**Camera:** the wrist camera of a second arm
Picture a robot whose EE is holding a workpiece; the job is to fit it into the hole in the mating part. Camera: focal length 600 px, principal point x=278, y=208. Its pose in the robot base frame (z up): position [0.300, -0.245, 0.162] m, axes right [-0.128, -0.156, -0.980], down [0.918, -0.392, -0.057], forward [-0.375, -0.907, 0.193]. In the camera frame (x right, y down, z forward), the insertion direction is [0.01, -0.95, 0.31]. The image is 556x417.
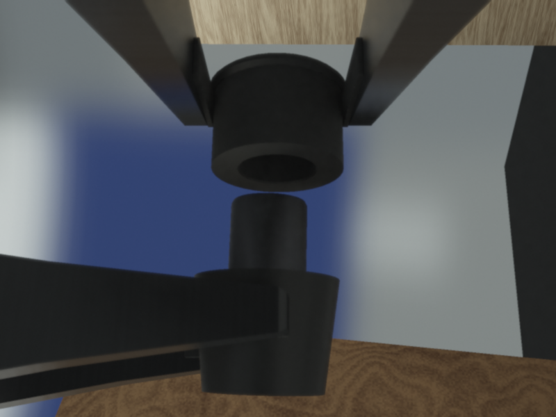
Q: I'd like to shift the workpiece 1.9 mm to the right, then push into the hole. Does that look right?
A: No. Tilt the workpiece's tail end 4° nearer to the camera, pivoting on its leading end. Then make that move, and slide it straight in.
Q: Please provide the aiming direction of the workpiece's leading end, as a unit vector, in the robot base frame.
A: [-0.99, 0.15, 0.08]
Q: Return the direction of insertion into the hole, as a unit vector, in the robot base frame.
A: [-0.99, 0.09, 0.11]
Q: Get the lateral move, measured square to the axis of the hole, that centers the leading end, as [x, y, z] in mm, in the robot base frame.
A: [-0.2, -0.5, -1.9]
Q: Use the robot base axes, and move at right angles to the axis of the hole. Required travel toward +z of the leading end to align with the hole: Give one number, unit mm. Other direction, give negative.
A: -1.9
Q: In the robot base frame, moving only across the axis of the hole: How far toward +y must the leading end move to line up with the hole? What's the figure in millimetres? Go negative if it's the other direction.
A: -0.5
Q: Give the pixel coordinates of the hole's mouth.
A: x=277, y=170
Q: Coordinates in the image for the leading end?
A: x=269, y=202
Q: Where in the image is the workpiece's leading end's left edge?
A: x=233, y=201
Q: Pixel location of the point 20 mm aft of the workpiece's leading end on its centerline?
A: x=267, y=280
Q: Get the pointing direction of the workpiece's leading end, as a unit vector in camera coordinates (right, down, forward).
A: [0.03, -0.97, 0.25]
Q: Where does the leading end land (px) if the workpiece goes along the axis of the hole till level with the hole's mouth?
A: x=270, y=169
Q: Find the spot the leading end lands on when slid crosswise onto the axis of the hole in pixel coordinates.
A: x=277, y=202
